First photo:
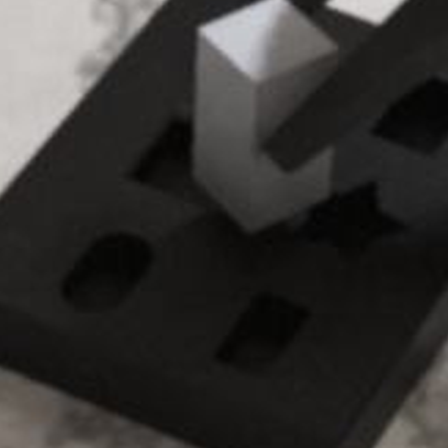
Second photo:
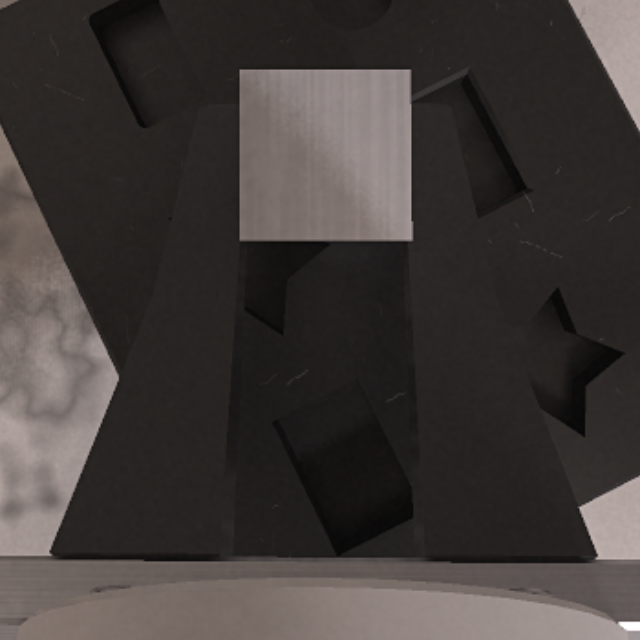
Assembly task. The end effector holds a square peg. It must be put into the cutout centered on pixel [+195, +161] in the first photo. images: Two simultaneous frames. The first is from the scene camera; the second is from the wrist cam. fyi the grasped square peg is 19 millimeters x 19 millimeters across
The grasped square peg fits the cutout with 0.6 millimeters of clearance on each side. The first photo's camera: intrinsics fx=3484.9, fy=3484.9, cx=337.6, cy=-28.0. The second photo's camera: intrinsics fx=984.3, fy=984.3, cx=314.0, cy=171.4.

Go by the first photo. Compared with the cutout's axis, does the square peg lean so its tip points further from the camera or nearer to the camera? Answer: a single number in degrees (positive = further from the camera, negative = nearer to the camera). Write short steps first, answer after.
Tip at (260, 187)
30 mm back along its center line: (266, 70)
If it were straight, that would be at (264, 73)
The difference has a component of 3.5 px further from the camera
At about 3.54 px/mm, that's 3.5 / 3.54 = 1.0 mm
Its top leans asin(1.0 / 30) = 2° that way, so its tip points nearer to the camera
Answer: -2

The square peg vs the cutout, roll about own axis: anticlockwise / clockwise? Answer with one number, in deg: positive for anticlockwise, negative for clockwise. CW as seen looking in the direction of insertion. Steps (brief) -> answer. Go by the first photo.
Across its tip, its midline runs from (221, 205) to (300, 169)
Matched to the cutout, that would run from (238, 216) to (283, 159)
So it's rolled about 27° clockwise
Answer: -27

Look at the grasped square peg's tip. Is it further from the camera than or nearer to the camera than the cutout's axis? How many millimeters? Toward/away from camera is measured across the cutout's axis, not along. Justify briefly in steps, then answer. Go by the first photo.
Tip at (260, 187), cutout at (195, 161)
Gap along the axis ≈ 5.5 mm
Pushed straight in, it lands at (260, 207)
Its miss has a component of 44.6 px nearer to the camera
Scale that way ≈ 3.53 px/mm
Offset = 44.6 / 3.53 = 12.6 mm
Answer: 12.6 mm nearer
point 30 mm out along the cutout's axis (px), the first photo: (196, 49)
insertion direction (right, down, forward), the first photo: [-0.03, 0.76, 0.65]
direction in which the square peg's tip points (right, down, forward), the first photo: [-0.05, 0.78, 0.63]
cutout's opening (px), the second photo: (440, 159)
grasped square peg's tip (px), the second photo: (323, 176)
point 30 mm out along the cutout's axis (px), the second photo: (465, 131)
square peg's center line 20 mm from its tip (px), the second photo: (324, 166)
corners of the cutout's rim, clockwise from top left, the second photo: (352, 130), (467, 73), (528, 187), (411, 246)
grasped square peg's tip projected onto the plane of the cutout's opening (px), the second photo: (324, 180)
